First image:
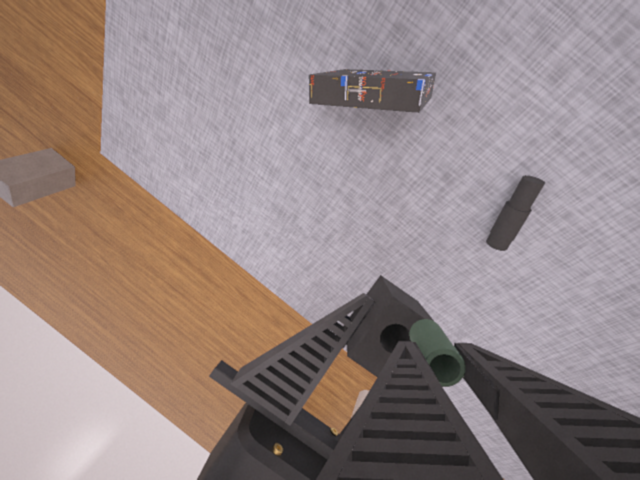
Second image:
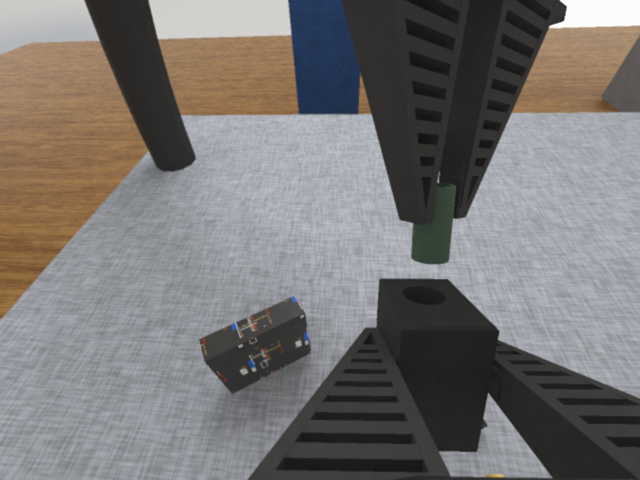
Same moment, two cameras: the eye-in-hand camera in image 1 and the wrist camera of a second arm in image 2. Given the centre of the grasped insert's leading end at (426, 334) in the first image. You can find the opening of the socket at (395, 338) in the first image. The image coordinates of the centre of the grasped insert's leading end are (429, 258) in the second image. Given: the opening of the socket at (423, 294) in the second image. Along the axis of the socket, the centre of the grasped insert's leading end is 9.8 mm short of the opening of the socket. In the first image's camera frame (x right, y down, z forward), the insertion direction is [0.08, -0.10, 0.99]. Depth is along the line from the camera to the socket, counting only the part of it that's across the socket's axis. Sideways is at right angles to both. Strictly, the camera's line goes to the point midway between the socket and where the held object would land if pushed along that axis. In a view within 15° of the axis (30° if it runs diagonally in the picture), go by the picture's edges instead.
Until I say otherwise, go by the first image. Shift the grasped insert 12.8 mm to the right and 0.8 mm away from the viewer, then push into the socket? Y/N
No. That move goes the wrong way. Tilt the grasped insert's back end 2.4° to the right, pivoting on its tip. Move the grasped insert 12.8 mm to the left and 0.8 mm away from the viewer. Then guide it straight in.
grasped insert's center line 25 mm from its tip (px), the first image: (442, 364)
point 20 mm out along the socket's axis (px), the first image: (404, 360)
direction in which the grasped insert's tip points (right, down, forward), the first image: [0.13, -0.10, 0.99]
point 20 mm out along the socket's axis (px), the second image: (429, 240)
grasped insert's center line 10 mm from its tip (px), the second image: (431, 232)
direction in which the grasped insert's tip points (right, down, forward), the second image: [0.04, 0.96, 0.29]
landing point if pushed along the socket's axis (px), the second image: (427, 281)
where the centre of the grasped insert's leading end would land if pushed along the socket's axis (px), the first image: (420, 325)
